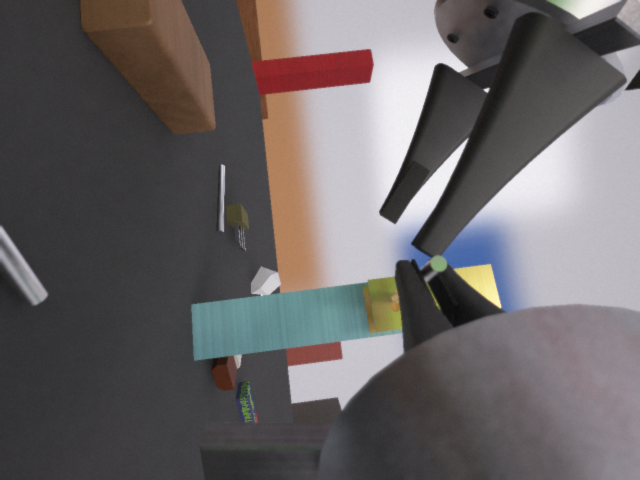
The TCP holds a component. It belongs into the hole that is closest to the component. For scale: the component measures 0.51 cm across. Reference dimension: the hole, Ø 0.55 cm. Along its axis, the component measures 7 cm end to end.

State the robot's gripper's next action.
Swing the component's tail end 3° down in the image, pivoting on its tip. Move the component 4 mm down in the image. Then push it straight in.
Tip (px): (396, 297)
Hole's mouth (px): (395, 306)
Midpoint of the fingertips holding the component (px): (420, 269)
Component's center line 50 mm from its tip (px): (422, 276)
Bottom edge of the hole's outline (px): (395, 312)
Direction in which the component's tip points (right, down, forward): [0.00, 0.29, 0.96]
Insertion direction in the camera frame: [0.00, 0.25, 0.97]
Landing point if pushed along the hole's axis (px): (395, 298)
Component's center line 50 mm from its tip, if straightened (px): (423, 283)
